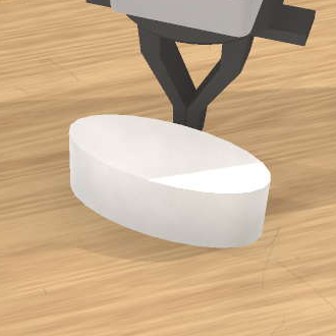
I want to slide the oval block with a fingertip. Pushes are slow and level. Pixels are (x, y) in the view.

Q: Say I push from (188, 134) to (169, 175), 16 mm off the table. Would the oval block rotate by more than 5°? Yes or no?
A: No
